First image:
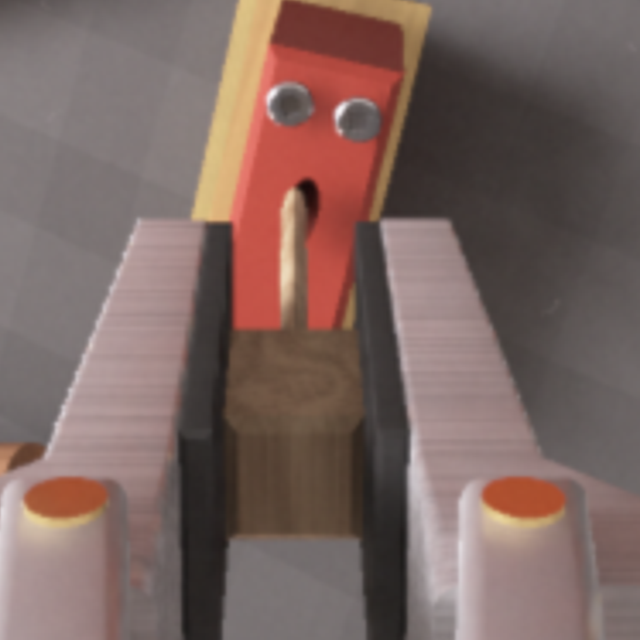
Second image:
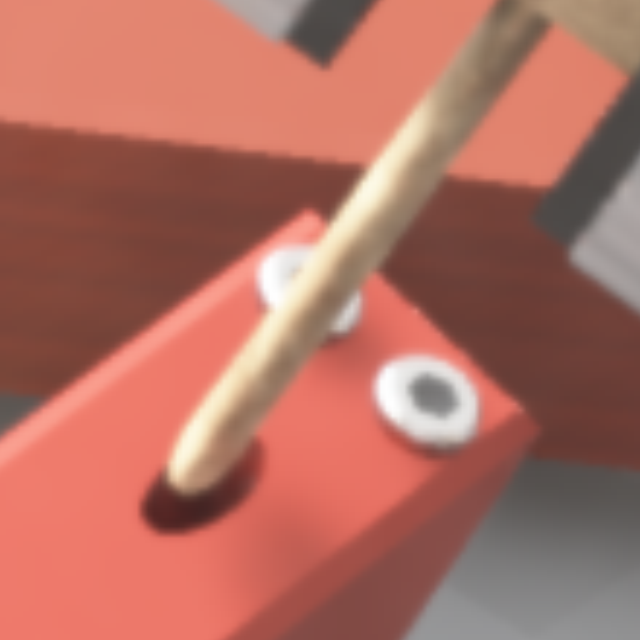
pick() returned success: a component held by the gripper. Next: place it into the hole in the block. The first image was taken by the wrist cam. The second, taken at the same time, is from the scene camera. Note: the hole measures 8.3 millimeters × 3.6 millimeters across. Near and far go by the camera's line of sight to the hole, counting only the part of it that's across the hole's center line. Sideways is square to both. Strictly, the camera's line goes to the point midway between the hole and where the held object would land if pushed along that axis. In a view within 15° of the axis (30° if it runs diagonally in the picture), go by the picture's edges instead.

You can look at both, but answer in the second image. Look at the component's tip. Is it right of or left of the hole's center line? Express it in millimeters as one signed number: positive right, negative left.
-0.6
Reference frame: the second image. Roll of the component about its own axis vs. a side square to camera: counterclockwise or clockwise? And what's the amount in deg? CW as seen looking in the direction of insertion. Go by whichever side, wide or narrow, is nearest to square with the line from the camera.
0 degrees
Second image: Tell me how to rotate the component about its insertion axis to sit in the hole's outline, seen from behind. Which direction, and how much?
Clockwise, 12 degrees
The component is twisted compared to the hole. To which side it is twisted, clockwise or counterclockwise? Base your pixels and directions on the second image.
Counterclockwise
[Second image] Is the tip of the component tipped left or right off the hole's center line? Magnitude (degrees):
left, 3 degrees
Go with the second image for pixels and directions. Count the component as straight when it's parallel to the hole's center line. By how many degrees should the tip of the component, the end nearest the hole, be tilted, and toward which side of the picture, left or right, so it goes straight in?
3° to the right
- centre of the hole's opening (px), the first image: [301, 213]
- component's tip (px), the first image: [294, 220]
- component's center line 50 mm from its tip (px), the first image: [294, 446]
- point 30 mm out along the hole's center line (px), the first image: [284, 323]
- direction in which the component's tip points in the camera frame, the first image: [0.00, -0.26, 0.97]
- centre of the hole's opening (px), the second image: [204, 483]
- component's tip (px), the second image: [212, 443]
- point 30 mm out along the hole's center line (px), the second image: [453, 76]
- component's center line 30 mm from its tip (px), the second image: [488, 61]
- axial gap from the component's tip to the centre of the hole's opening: 2.4 mm
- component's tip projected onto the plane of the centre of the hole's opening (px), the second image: [193, 474]
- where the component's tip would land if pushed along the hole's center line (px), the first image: [295, 212]
